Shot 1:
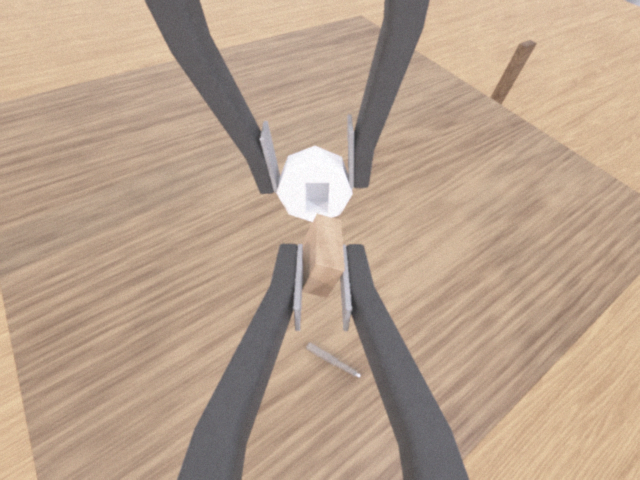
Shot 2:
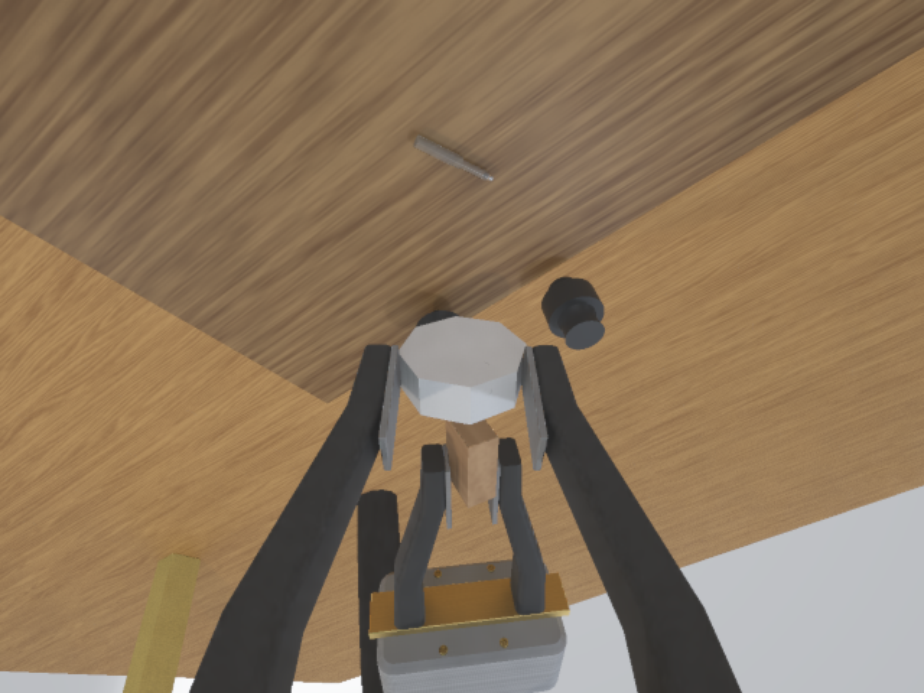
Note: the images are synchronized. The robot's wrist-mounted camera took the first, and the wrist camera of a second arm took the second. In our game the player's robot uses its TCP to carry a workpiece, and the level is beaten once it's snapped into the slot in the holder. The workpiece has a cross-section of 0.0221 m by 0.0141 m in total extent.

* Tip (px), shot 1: (321, 230)
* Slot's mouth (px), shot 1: (316, 198)
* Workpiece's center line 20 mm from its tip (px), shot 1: (321, 255)
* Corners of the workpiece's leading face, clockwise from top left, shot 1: (316, 212), (340, 219), (326, 247), (303, 240)
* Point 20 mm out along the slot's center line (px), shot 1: (316, 218)
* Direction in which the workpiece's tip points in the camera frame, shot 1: [0.00, -0.67, 0.74]
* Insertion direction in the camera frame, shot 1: [0.00, -0.67, 0.74]
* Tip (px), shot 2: (471, 425)
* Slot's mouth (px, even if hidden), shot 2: (465, 382)
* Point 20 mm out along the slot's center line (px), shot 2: (465, 421)
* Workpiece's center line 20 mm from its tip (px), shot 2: (470, 458)
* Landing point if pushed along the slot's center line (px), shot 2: (471, 376)
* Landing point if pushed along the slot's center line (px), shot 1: (321, 203)

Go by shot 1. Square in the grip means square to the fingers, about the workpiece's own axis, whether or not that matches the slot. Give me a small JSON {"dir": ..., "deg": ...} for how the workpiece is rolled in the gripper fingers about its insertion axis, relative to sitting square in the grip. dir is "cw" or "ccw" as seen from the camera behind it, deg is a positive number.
{"dir": "cw", "deg": 20}

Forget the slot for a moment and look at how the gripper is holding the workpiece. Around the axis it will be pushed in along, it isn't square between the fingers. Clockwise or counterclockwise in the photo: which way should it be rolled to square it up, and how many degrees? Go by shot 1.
counterclockwise, 20 degrees

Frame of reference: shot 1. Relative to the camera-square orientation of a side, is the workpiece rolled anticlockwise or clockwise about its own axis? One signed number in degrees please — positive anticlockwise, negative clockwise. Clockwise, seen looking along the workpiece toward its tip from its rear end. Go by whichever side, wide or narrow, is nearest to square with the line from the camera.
-21

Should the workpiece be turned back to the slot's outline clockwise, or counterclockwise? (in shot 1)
counterclockwise

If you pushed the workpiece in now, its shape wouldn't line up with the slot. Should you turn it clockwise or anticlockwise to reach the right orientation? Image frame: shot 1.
Turn it anticlockwise.

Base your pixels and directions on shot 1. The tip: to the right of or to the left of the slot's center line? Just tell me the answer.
Right

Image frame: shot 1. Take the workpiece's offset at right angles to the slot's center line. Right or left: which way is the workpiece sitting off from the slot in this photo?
right

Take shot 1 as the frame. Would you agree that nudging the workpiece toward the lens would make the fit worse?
No

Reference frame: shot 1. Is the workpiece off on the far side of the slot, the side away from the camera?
Yes
